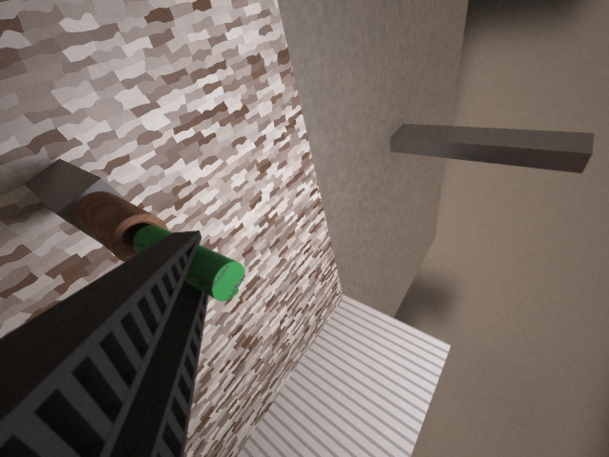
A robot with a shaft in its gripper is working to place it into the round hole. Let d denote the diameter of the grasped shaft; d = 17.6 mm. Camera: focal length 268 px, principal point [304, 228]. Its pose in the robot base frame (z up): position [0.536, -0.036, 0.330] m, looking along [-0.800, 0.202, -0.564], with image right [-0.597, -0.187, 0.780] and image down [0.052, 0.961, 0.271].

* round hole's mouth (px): [142, 239]
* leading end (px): [150, 240]
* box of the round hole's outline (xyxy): [123, 223, 159, 255]
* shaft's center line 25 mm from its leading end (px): [176, 254]
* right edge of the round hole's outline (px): [159, 233]
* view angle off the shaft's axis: 32°
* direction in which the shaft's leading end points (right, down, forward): [-0.82, -0.24, 0.52]
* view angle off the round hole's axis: 29°
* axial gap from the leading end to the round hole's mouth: 7.4 mm
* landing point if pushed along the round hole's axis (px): [144, 236]
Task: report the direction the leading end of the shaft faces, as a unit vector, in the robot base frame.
[0.06, 0.02, -1.00]
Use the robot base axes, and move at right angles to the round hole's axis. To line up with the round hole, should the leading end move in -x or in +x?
+x
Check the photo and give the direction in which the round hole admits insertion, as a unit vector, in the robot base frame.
[0.00, 0.00, -1.00]
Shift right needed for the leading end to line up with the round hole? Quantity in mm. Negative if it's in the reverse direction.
-1.3
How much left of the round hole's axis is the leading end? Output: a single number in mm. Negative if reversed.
-1.3
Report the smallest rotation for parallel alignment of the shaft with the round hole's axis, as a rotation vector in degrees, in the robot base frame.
[-1, 4, 0]
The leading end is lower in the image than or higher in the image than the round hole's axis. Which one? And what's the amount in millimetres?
higher, 1.2 mm
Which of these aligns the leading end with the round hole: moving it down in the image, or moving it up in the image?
down
